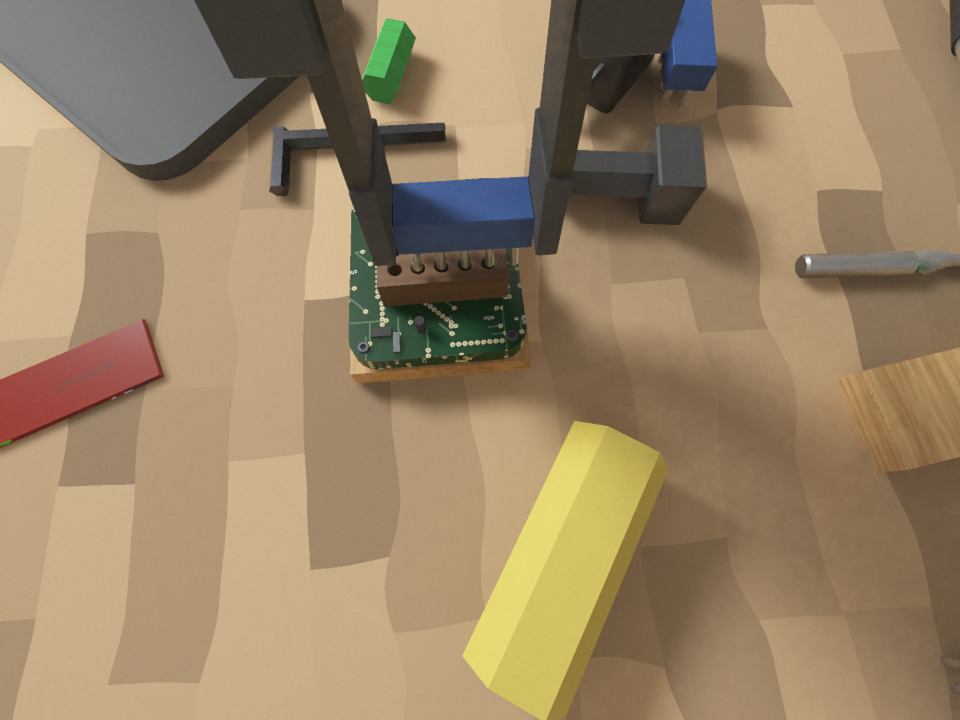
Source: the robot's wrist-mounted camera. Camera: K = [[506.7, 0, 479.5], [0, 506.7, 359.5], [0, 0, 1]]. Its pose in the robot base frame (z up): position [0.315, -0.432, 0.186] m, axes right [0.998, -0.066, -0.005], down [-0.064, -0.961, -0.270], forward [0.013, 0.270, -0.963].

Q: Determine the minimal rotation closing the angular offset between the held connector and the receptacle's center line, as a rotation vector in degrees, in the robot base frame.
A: [4, -1, 0]
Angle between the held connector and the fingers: 4 deg
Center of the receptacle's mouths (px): [441, 256]
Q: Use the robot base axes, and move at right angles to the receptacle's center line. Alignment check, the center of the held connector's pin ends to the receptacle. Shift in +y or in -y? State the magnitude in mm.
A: +y, 3 mm
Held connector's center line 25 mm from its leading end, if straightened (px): [461, 205]
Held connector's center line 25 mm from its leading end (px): [462, 201]
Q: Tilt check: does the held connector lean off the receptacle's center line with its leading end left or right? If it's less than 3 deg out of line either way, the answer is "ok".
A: ok
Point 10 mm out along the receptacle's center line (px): [438, 238]
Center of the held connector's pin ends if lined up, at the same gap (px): [440, 250]
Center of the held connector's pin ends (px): [465, 255]
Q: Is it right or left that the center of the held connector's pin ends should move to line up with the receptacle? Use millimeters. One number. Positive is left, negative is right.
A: 8
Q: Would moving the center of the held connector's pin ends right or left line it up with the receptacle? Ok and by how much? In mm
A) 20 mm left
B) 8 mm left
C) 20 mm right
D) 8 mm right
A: B
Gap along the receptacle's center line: 4 mm
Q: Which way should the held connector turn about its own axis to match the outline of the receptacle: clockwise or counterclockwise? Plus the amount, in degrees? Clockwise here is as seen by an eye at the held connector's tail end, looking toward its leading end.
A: Counterclockwise, 1 deg
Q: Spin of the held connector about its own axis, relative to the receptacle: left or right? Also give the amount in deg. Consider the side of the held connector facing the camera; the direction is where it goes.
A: Left, 1 deg
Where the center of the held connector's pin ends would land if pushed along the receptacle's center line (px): [465, 261]
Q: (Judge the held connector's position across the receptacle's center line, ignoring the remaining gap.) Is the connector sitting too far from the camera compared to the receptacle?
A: No
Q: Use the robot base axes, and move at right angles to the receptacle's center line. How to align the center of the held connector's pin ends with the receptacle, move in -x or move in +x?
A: -x
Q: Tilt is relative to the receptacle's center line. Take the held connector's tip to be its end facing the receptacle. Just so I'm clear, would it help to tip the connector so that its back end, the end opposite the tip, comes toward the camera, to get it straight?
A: Yes
